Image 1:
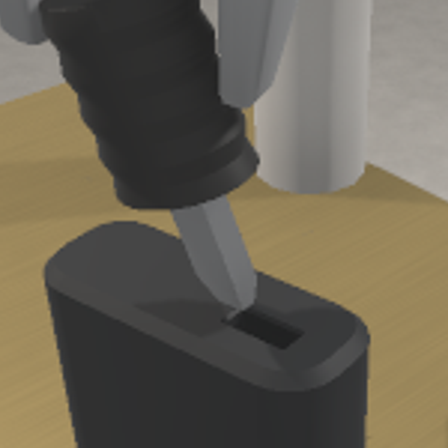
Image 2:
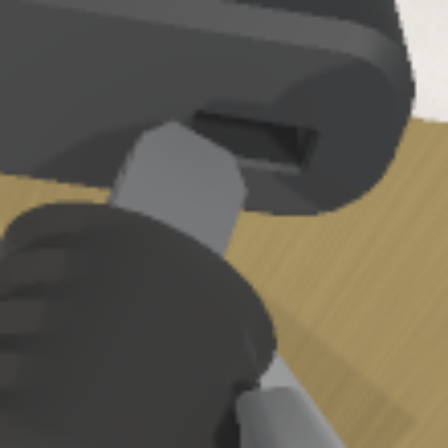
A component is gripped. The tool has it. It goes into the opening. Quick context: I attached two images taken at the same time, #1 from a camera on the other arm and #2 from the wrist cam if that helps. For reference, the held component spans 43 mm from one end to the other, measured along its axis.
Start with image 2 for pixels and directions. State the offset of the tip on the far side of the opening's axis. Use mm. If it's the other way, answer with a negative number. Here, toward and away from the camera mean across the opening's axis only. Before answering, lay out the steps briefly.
Image 2: tip at (197, 145), opening at (249, 142)
Image 1: tip at (236, 301), opening at (262, 326)
Let g be the gap along the axis, d the offset away from image 2's camera, and s the offset to the right in image 2
s ≈ -4.2 mm
In image 2 it looks -0.4 mm out along the axis: 0.6 g + 0.8 d + 0.02 s = -0.4
In image 1 it looks 3.5 mm out along the axis: 0.8 g - 0.56 d - 0.2 s = 3.5
Solving: g = 2.0 mm, d = -1.9 mm
Answer: -1.9
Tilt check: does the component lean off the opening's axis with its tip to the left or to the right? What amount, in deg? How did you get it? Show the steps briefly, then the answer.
Tip at (197, 145)
30 mm back along its center line: (95, 403)
If it were straight, that would be at (222, 402)
The difference has a component of 127.3 px to the left
At about 14.2 px/mm, that's 127.3 / 14.2 = 9.0 mm
Its tail end leans asin(9.0 / 30) = 17° that way, so its tip points to the right
Answer: 17° right
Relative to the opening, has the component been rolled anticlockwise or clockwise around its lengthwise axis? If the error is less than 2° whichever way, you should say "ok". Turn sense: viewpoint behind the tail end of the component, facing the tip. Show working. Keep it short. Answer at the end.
Across its tip, its midline runs from (167, 128) to (227, 161)
Matched to the opening, that would run from (165, 134) to (230, 156)
So it's rolled about 14° clockwise
Answer: clockwise
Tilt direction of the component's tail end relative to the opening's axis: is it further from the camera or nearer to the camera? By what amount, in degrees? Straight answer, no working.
0°
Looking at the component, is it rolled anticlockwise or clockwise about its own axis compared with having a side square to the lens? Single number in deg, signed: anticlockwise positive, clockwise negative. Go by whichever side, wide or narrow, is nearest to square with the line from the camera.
-11
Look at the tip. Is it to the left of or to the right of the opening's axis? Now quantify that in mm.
4.2 mm left
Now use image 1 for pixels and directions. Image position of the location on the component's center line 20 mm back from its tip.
(183, 167)
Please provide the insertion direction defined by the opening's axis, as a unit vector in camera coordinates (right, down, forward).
[-0.01, 0.77, 0.64]
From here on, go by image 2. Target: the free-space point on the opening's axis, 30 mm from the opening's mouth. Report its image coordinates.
(282, 396)
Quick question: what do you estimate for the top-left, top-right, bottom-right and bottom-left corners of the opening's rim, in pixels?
(196, 114), (314, 133), (301, 170), (185, 152)
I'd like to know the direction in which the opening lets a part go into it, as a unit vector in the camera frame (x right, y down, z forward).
[0.04, -0.64, 0.77]
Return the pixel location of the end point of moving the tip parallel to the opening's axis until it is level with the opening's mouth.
(196, 131)
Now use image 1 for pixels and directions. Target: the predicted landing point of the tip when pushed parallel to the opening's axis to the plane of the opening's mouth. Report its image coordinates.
(237, 313)
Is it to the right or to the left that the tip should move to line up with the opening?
right
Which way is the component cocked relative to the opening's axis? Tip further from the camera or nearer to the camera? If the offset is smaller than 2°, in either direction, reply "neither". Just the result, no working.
nearer
